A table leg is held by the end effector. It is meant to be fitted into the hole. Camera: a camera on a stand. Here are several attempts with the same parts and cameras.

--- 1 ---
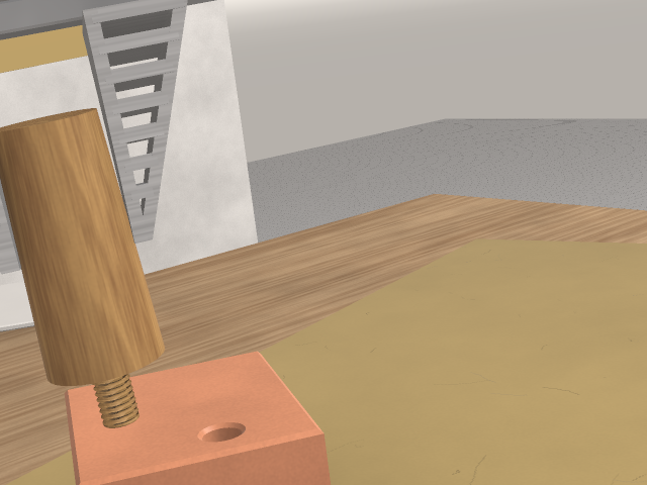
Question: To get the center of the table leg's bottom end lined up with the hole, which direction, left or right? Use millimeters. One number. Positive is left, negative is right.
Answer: -20.7
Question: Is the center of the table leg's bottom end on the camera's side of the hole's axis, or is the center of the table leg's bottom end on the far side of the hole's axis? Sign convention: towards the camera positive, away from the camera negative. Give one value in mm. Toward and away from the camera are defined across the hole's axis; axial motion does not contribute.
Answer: +12.6
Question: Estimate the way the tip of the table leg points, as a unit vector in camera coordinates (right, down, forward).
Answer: [0.20, 0.96, 0.22]
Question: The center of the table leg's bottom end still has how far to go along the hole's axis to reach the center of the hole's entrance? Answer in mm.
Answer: 11.6 mm

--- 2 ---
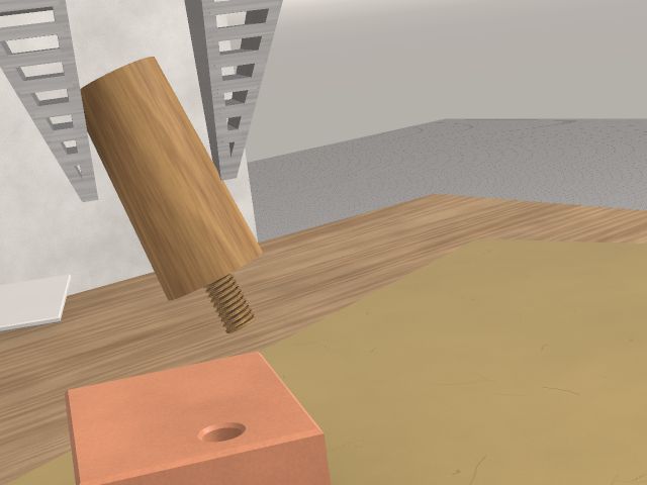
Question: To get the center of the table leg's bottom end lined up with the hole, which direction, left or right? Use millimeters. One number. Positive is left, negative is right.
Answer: +8.0
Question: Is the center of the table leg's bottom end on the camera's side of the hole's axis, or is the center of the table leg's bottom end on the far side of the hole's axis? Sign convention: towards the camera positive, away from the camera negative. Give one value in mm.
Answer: -11.0
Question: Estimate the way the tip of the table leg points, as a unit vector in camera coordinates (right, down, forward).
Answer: [0.45, 0.89, 0.10]
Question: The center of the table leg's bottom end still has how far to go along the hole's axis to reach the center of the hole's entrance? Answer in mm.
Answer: 20.7 mm

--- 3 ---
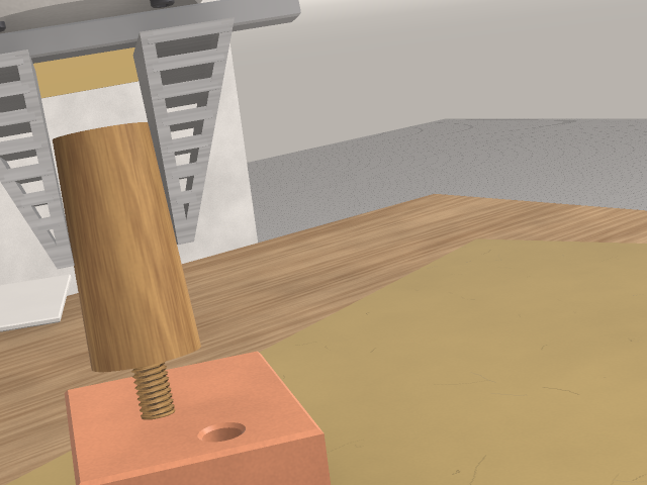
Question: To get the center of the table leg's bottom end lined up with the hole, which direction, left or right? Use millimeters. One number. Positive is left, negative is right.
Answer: -13.2
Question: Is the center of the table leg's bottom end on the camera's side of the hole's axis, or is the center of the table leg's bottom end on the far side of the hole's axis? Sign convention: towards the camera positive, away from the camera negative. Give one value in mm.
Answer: 0.0
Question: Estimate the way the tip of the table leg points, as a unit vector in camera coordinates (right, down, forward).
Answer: [0.19, 0.98, 0.06]
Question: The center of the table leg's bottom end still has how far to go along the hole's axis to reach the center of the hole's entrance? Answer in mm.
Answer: 6.7 mm

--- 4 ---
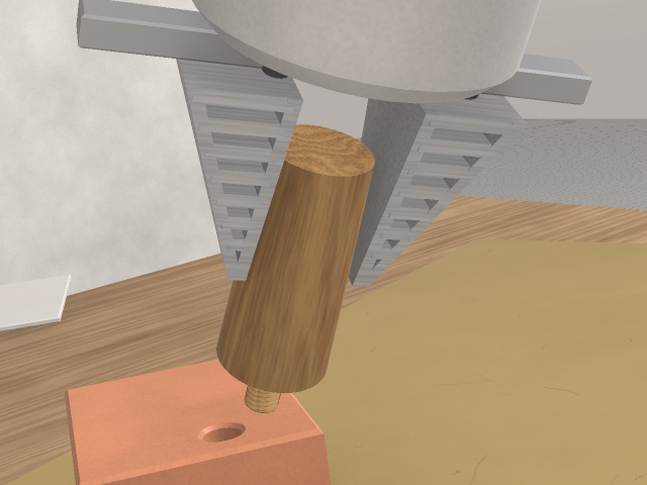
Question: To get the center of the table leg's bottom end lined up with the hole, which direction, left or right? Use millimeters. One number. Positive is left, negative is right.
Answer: +9.7
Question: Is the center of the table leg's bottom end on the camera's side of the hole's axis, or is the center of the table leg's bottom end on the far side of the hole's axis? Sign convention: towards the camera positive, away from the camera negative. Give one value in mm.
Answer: +2.5
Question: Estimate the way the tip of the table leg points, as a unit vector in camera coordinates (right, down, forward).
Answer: [-0.21, 0.84, 0.50]
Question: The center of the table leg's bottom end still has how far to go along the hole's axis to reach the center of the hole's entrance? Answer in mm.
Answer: 6.4 mm

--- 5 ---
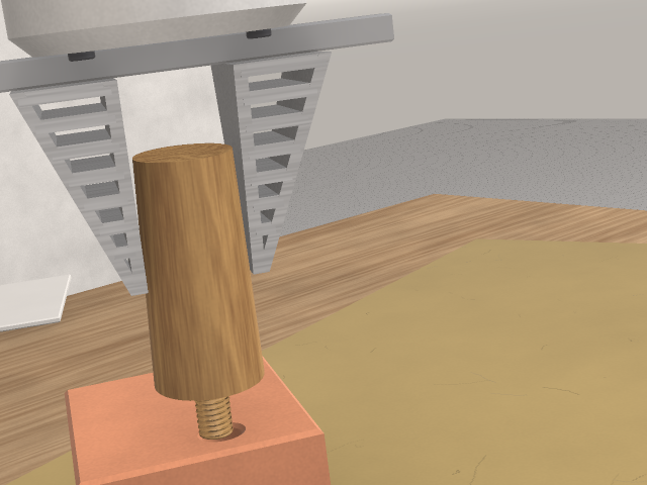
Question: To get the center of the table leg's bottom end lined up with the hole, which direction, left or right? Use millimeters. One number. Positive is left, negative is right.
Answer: -1.2
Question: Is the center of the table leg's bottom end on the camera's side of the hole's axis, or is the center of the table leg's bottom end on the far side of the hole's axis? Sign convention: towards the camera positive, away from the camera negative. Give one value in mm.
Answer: +0.7
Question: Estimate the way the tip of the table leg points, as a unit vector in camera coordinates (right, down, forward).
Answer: [0.08, 0.96, 0.26]
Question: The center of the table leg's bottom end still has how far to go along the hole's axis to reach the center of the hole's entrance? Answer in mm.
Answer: 0.4 mm
